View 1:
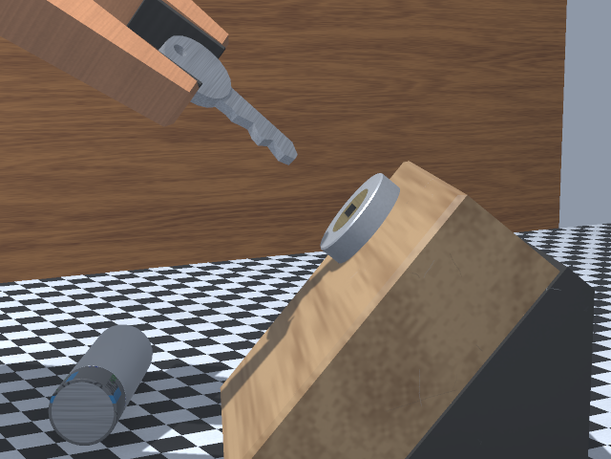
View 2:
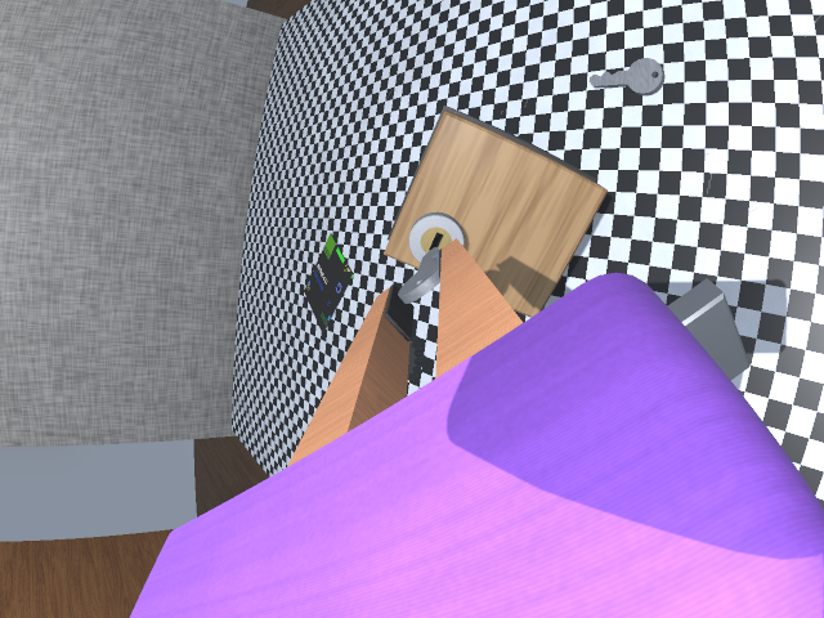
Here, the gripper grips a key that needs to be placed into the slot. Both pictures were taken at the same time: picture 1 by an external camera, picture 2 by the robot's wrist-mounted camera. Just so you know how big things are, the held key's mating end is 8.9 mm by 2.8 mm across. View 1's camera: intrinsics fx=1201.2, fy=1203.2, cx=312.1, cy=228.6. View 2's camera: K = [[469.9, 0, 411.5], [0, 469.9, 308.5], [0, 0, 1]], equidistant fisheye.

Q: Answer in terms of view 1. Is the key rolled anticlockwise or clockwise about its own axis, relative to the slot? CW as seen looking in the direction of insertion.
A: Clockwise
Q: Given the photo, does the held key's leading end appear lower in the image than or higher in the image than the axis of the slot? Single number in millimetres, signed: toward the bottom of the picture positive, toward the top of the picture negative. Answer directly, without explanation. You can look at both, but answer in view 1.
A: -1.0
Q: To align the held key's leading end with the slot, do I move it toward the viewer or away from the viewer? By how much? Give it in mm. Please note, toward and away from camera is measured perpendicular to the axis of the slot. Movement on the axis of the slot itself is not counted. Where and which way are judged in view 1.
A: Away, 2.2 mm
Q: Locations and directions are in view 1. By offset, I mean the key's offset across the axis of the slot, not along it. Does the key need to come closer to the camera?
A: No.
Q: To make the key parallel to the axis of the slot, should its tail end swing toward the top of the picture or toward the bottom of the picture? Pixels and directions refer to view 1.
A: Down
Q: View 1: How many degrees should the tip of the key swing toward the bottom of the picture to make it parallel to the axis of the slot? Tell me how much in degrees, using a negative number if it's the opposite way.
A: -3
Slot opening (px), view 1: [350, 210]
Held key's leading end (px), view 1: [293, 159]
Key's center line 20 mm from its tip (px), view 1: [237, 109]
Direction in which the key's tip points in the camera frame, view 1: [0.74, 0.65, 0.17]
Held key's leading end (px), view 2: [433, 251]
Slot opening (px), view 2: [436, 242]
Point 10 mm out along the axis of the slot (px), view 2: [435, 248]
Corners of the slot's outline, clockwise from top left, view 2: [436, 232], [443, 234], [435, 252], [428, 249]
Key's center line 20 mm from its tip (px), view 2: [428, 266]
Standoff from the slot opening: 21.1 mm
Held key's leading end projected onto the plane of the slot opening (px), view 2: [436, 237]
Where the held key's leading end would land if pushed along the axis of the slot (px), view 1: [353, 208]
